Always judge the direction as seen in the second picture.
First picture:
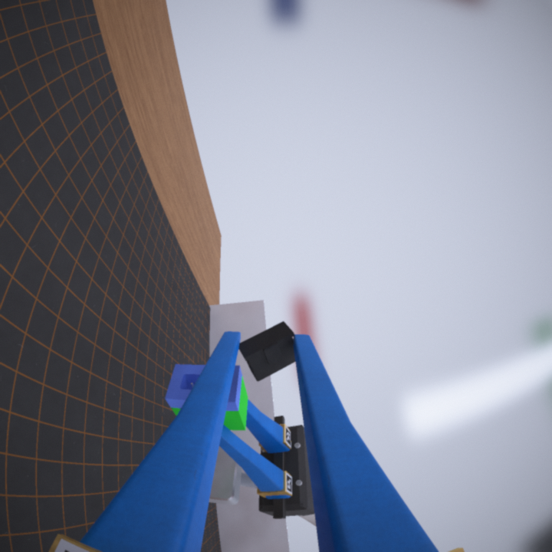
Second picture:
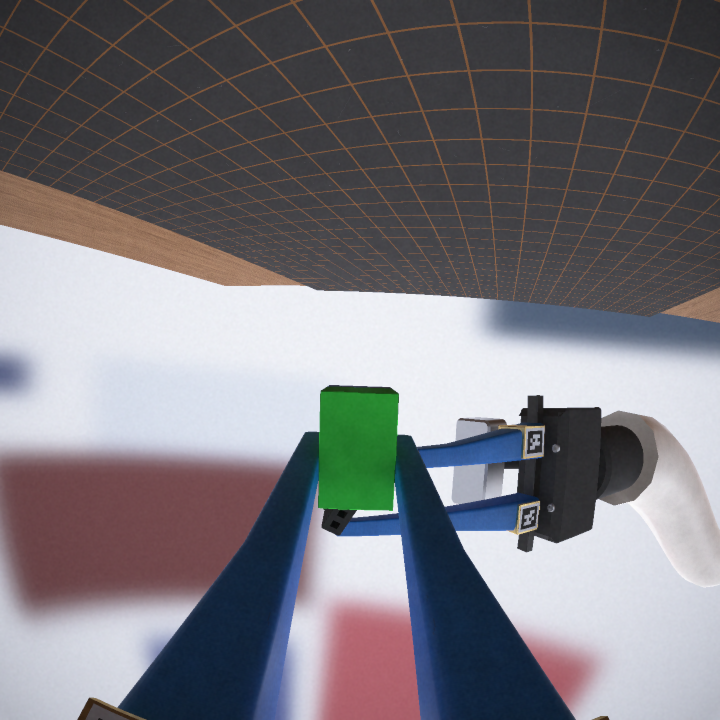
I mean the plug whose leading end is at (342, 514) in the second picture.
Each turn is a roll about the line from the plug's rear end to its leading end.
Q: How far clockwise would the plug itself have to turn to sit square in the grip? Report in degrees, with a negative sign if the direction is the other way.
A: -27
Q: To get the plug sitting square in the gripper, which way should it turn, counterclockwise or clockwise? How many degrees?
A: counterclockwise, 27 degrees
